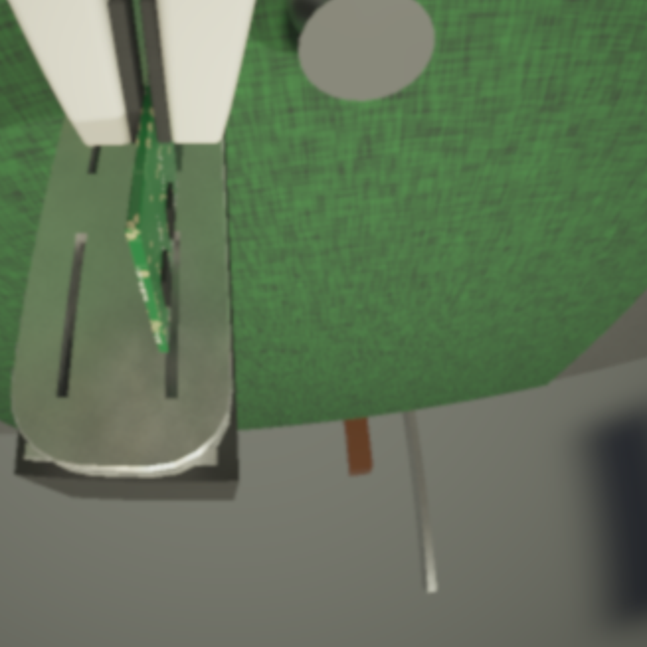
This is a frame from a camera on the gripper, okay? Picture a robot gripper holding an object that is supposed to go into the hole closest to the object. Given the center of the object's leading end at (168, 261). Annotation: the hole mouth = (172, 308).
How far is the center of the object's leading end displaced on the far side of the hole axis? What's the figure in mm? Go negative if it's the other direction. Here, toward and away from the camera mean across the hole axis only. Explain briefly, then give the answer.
Leading end at (168, 261), hole at (172, 308)
Gap along the axis ≈ 8.1 mm
Pushed straight in, it lands at (172, 281)
Its miss has a component of 26.8 px farther from the camera
Scale that way ≈ 4.02 px/mm
Offset = 26.8 / 4.02 = 6.7 mm
Answer: 6.7

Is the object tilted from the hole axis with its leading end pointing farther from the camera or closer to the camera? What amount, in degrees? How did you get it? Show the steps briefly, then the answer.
Leading end at (168, 261)
30 mm back along its center line: (155, 171)
If it were straight, that would be at (153, 163)
The difference has a component of 8.1 px closer to the camera
At about 4.58 px/mm, that's 8.1 / 4.58 = 1.8 mm
Its tail end leans asin(1.8 / 30) = 3° that way, so its leading end points farther from the camera
Answer: 3° farther

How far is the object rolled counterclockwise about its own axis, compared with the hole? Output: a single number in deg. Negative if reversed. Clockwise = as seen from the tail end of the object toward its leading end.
-2
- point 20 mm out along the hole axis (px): (163, 259)
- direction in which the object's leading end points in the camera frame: [-0.02, 0.48, 0.88]
